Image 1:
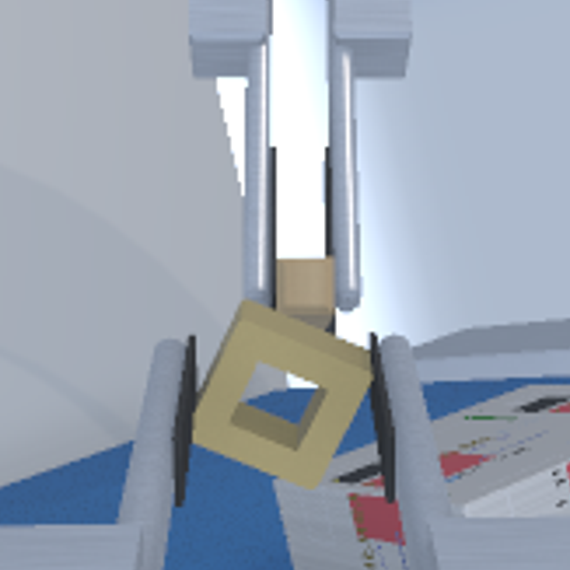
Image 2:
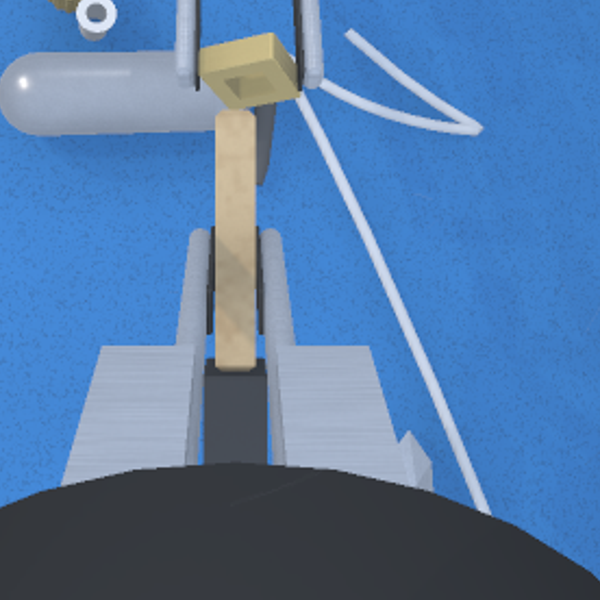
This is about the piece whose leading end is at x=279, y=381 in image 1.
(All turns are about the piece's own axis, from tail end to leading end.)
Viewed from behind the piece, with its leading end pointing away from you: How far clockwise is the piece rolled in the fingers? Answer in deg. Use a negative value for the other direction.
25
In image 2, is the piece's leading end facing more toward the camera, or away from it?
toward
